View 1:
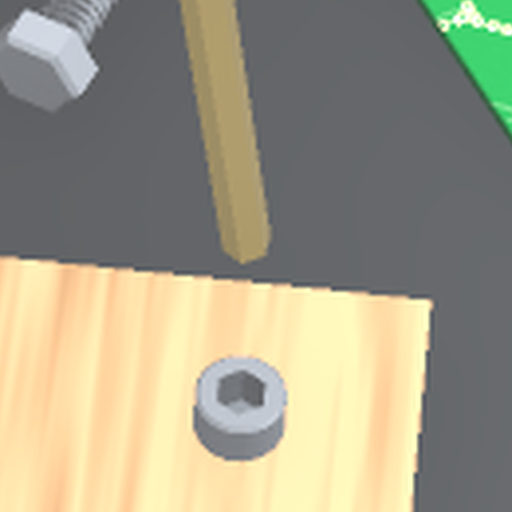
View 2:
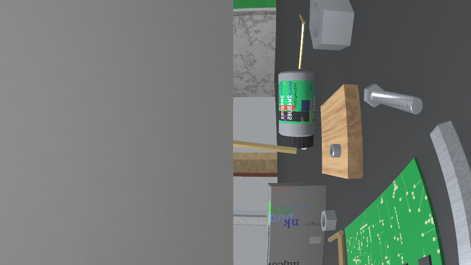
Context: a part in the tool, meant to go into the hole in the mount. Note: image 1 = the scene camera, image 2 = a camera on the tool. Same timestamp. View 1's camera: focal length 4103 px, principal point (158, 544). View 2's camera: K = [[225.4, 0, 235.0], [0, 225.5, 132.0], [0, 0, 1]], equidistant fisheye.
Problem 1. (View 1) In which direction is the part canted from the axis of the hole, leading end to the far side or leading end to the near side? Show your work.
Leading end at (246, 244)
30 mm back along its center line: (213, 39)
If it were straight, that would be at (258, 31)
The difference has a component of 8.4 px to the near side
At about 9.92 px/mm, that's 8.4 / 9.92 = 0.8 mm
Its tail end leans asin(0.8 / 30) = 2° that way, so its leading end points to the far side
Final answer: Far side
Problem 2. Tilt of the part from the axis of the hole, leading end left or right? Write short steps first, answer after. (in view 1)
Leading end at (246, 244)
30 mm back along its center line: (213, 39)
If it were straight, that would be at (258, 31)
The difference has a component of 44.3 px left
At about 12.44 px/mm, that's 44.3 / 12.44 = 3.6 mm
Its tail end leans asin(3.6 / 30) = 7° that way, so its leading end points right
Final answer: Right
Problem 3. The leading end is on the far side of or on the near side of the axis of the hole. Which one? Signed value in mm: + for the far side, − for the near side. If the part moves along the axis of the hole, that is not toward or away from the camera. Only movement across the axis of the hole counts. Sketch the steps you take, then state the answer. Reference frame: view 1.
View 1: leading end at (246, 244), hole at (240, 392)
View 2: leading end at (296, 150), hole at (331, 150)
Let g be the gap along the axis, d the offset away from view 1's camera, and s the offset to the right in view 1
s ≈ -0.1 mm
In view 1 it looks 12.8 mm out along the axis: 0.54 g + 0.84 d = 12.8
In view 2 it looks 21.5 mm out along the axis: 0.95 g - 0.3 d - 0.03 s = 21.5
Solving: g = 22.8 mm, d = 0.6 mm
Final answer: 0.6
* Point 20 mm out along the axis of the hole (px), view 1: (247, 267)
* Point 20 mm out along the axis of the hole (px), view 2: (300, 151)
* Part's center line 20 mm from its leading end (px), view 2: (264, 147)
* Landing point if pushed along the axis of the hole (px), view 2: (331, 150)
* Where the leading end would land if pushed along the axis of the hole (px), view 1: (239, 386)
